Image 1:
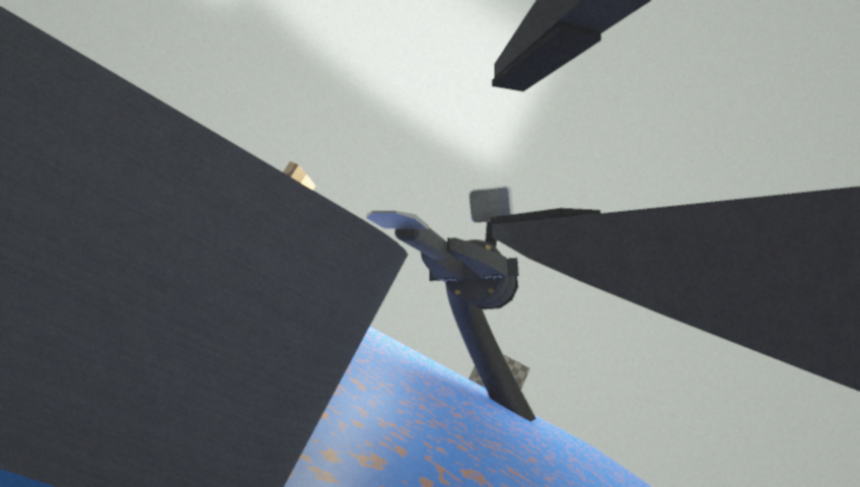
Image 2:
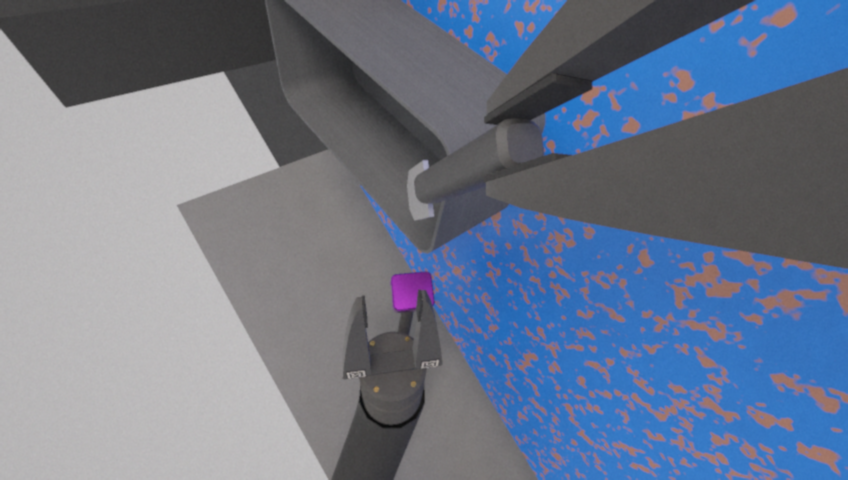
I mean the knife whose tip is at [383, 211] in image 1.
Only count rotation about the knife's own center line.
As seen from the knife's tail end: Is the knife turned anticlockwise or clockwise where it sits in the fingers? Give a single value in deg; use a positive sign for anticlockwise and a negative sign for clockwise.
7
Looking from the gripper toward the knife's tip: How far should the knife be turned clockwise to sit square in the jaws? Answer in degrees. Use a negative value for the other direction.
7
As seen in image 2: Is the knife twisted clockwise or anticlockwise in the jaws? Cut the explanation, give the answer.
anticlockwise
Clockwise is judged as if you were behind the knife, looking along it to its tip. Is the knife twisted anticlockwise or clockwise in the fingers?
anticlockwise
